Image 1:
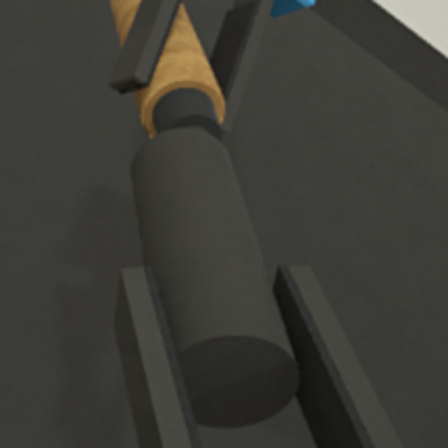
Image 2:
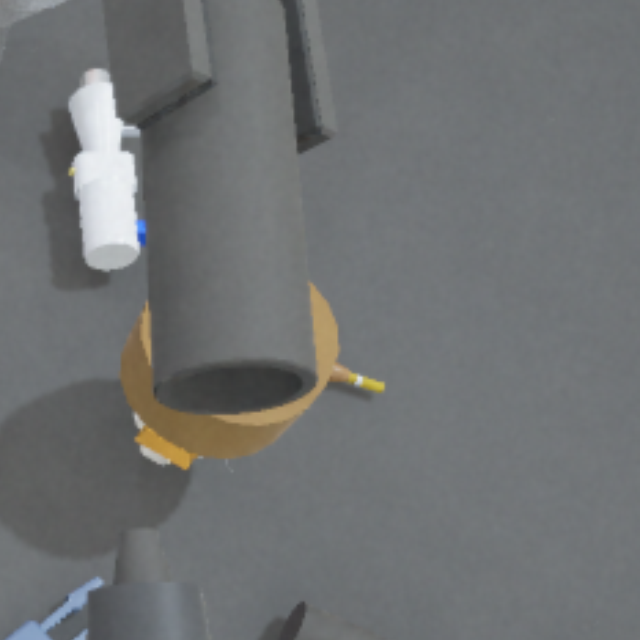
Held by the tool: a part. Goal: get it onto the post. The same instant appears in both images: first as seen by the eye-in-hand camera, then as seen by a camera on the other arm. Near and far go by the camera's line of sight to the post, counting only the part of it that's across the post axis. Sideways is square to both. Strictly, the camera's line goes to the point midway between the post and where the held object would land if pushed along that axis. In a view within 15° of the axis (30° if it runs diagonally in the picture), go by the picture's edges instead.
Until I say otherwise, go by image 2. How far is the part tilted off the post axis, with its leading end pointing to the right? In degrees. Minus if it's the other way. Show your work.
Leading end at [234, 390]
30 mm back along its center line: [218, 173]
If it were straight, that would be at [211, 170]
The difference has a component of 7.4 px to the right
At about 8.19 px/mm, that's 7.4 / 8.19 = 0.9 mm
Its back end leans asin(0.9 / 30) = 2° that way, so its leading end points to the left
So: -2
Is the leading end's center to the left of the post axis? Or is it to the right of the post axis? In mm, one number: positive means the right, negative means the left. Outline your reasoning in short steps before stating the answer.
Leading end at [234, 390], post at [138, 532]
Gap along the axis ≈ 17.0 mm
Pushed straight on, it lands at [248, 525]
Its miss has a component of 109.7 px to the right
Scale that way ≈ 8.71 px/mm
Offset = 109.7 / 8.71 = 12.6 mm
So: 12.6
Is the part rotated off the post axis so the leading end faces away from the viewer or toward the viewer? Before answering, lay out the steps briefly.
Leading end at [234, 390]
30 mm back along its center line: [218, 173]
If it were straight, that would be at [211, 170]
The difference has a component of 4.0 px away from the viewer
At about 3.78 px/mm, that's 4.0 / 3.78 = 1.1 mm
Its back end leans asin(1.1 / 30) = 2° that way, so its leading end points toward the viewer
So: toward
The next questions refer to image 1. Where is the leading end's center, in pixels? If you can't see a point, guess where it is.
[180, 168]
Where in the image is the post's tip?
[198, 158]
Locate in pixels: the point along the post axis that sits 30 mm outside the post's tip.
[231, 251]
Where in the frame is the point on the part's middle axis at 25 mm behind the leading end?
[200, 255]
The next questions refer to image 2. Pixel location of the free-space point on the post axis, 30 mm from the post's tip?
[120, 303]
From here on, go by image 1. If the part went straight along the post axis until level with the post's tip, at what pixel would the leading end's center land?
[165, 121]
